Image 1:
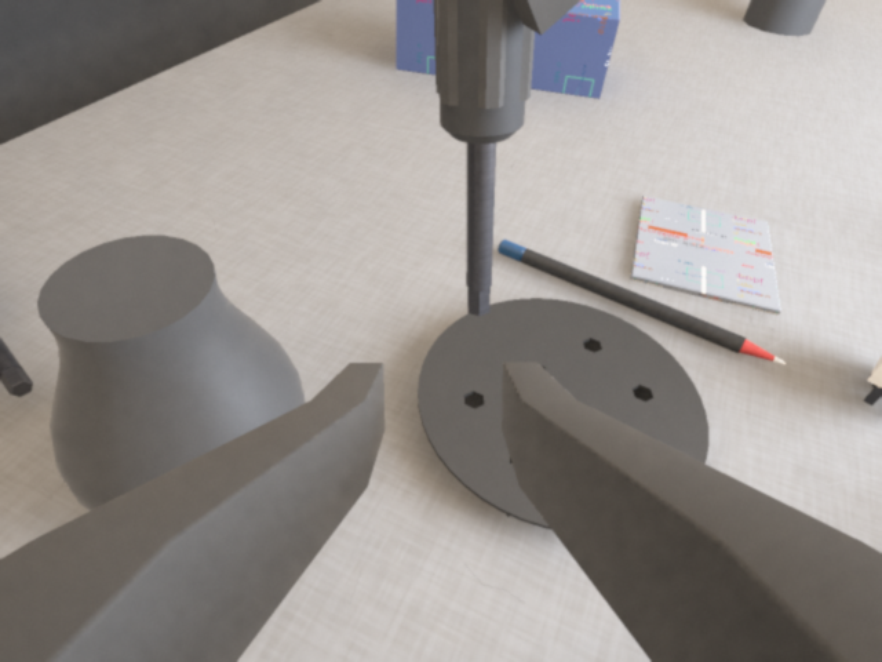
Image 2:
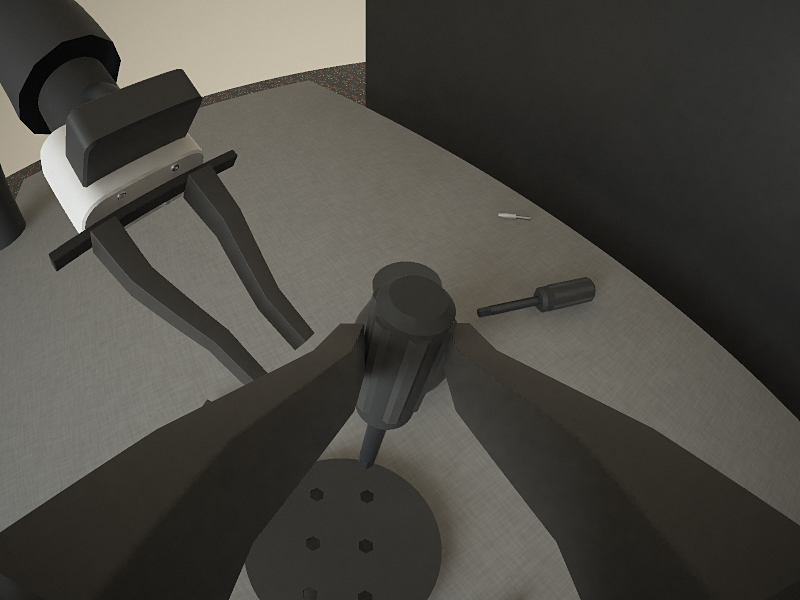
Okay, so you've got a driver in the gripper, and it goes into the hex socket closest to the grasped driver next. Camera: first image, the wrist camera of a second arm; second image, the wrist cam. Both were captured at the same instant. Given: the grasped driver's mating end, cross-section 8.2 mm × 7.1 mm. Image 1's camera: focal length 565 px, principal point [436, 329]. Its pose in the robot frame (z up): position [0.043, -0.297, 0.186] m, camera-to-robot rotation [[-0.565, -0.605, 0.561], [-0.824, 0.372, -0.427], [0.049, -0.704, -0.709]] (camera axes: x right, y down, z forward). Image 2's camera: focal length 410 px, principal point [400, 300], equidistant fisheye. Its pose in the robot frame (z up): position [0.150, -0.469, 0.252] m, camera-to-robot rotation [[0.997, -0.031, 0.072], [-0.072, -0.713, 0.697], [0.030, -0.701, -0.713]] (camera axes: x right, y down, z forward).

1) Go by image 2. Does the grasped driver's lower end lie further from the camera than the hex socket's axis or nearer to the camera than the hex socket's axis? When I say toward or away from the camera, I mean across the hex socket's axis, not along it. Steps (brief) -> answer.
Image 2: tip at [365, 462], hex socket at [367, 496]
Image 1: tip at [478, 310], hex socket at [474, 399]
Let g be the gap along the axis, d the offset away from image 2's camera, and s the offset to the right in image 2
s ≈ 1.6 mm
In image 2 it looks 17.3 mm out along the axis: 0.3 g + 0.96 d - 0.01 s = 17.3
In image 1 it looks 29.3 mm out along the axis: 0.62 g - 0.59 d + 0.52 s = 29.3
Solving: g = 48.6 mm, d = 2.8 mm
So: Further

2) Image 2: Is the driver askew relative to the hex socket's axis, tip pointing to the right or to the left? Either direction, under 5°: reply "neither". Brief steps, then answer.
Tip at [365, 462]
50 mm back along its center line: [380, 416]
If it were straight, that would be at [360, 415]
The difference has a component of 19.7 px to the right
At about 2.54 px/mm, that's 19.7 / 2.54 = 7.8 mm
Its back end leans asin(7.8 / 50) = 9° that way, so its tip points to the left
So: Left

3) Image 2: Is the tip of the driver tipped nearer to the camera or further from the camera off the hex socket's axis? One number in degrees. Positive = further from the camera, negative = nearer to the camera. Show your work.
Tip at [365, 462]
50 mm back along its center line: [380, 416]
If it were straight, that would be at [360, 415]
The difference has a component of 2.7 px nearer to the camera
At about 2.22 px/mm, that's 2.7 / 2.22 = 1.2 mm
Its back end leans asin(1.2 / 50) = 1° that way, so its tip points further from the camera
So: 1

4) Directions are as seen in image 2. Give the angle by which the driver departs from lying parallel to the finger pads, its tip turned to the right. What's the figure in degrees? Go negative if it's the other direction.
-11
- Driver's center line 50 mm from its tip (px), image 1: [481, 162]
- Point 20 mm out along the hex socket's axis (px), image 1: [479, 366]
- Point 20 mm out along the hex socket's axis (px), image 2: [365, 486]
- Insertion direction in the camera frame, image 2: [-0.03, 0.70, 0.71]
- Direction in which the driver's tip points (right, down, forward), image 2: [-0.19, 0.69, 0.70]
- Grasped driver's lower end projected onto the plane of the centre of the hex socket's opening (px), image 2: [369, 491]
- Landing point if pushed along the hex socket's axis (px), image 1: [465, 400]

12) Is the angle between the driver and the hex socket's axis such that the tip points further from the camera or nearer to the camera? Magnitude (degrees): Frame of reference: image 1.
Nearer, 7°

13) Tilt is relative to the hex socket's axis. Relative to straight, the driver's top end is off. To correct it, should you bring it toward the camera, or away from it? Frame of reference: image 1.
toward

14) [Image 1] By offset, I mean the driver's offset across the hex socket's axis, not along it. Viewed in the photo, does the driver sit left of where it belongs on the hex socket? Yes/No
Yes

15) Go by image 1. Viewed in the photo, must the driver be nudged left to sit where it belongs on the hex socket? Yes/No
No
